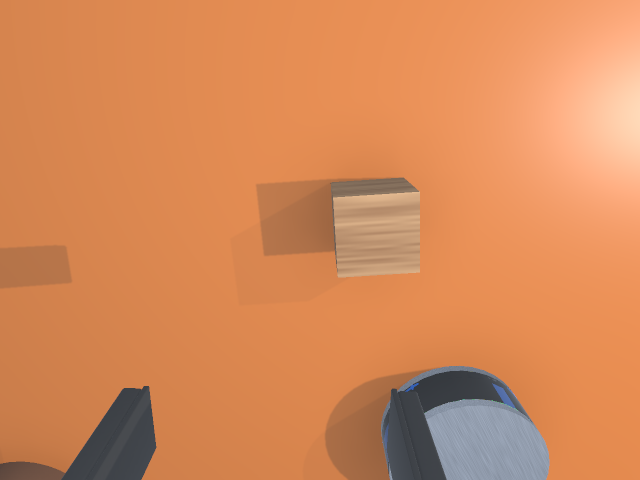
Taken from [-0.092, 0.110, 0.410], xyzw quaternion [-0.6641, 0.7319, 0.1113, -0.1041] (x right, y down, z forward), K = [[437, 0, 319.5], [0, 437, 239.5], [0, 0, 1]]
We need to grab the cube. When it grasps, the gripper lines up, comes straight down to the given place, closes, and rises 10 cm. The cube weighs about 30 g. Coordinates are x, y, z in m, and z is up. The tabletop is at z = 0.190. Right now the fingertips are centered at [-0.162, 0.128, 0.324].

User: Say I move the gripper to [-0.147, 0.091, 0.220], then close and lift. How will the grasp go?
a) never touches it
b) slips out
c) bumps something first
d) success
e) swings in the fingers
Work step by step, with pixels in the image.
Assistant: Open fingertips: [309, 225] and [432, 226]
Their height above the table: 0.030 m
Way in: clear.
The fingers overlap it by 0.007 m from their tips.
Width at the pads: 0.037 m
Once gripped, the pads press on it head-on.
Weight: about 30 g
Center of mass: [372, 224], 0.003 m horizontally from the middle of where it's gripped
The pads can hold that.
Answer: d

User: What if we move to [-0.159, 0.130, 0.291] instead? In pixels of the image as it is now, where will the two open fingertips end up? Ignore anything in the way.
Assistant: [181, 336] and [362, 338]

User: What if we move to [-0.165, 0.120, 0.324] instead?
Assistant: [187, 423] and [421, 425]
